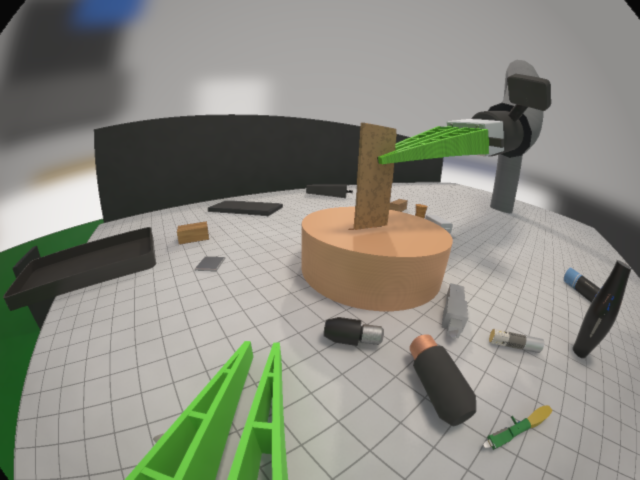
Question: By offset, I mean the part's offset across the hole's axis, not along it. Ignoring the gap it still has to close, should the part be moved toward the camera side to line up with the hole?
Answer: No
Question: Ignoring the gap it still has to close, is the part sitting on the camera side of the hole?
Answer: Yes
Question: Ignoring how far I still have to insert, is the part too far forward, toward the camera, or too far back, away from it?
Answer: It's too far forward.
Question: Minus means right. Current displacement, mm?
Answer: -4.6 mm
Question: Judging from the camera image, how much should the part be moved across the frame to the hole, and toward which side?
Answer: 4.6 mm toward the left
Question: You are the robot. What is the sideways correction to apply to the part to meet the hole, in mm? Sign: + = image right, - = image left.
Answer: -4.6 mm
